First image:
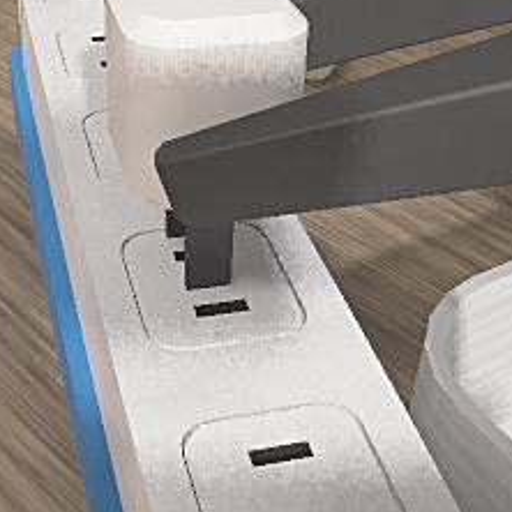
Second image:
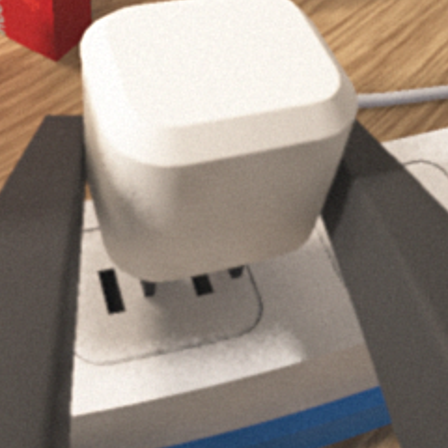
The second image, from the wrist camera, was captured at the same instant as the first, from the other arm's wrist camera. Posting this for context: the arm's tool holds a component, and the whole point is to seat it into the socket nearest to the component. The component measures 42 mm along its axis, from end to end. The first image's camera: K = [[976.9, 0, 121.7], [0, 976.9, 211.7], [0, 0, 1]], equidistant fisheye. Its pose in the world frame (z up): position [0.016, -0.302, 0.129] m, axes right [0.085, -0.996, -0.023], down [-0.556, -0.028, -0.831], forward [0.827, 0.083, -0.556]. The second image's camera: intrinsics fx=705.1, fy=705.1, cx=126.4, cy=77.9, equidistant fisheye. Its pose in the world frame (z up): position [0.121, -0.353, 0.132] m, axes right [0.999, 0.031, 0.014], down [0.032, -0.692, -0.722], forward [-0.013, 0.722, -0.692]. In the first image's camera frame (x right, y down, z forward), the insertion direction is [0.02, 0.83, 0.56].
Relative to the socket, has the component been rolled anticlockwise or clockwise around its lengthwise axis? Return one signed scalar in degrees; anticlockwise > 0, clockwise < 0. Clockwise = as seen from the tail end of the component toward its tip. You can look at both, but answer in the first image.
0
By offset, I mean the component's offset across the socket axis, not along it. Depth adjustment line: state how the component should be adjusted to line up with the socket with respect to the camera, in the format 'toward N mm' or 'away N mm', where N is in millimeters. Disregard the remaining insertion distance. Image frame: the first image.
toward 4.5 mm
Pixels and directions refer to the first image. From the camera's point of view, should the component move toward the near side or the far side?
Toward the near side.
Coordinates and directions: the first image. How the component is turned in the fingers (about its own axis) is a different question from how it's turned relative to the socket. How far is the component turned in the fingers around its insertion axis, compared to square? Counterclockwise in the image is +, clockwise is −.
13°
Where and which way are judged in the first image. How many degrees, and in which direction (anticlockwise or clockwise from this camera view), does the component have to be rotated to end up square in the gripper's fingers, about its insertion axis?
13°, clockwise
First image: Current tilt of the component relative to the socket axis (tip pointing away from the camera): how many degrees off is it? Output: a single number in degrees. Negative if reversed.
0
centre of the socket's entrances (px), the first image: (210, 280)
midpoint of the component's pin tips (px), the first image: (196, 259)
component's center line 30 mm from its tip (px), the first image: (200, 70)
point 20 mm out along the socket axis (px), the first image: (214, 157)
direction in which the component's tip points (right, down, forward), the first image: [0.02, 0.83, 0.56]
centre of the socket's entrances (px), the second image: (155, 282)
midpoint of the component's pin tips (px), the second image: (187, 270)
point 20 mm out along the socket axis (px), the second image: (163, 199)
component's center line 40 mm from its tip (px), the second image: (218, 63)
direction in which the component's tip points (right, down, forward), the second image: [-0.01, 0.72, 0.69]
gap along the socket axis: 0.2 mm
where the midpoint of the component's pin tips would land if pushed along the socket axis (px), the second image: (187, 271)
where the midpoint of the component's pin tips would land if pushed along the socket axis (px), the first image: (196, 260)
